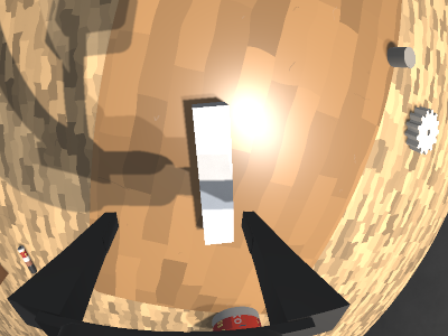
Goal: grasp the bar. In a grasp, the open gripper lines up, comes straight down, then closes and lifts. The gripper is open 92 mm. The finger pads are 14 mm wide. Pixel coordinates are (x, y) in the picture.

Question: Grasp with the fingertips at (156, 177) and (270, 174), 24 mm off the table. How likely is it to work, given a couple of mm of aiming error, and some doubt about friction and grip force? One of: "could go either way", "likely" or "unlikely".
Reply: could go either way
